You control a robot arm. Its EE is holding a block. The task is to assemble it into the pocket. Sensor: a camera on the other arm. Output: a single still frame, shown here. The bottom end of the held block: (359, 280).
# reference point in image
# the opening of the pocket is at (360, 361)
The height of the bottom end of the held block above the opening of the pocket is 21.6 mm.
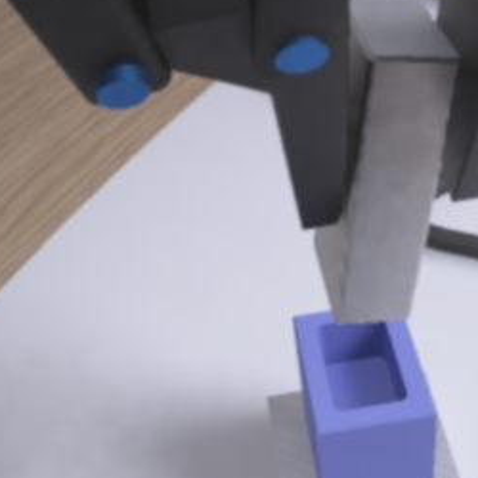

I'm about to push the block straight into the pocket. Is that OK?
Not yet. Swing the block's top 8° left, pivoting on its bottom. Shift the block 3.5 mm farther from the camera. Then guide it straight in.
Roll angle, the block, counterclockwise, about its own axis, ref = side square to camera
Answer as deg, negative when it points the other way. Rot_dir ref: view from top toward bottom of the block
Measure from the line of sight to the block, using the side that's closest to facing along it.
17
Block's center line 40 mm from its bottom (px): (395, 39)
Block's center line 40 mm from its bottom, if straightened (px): (349, 40)
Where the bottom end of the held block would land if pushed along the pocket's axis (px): (363, 376)
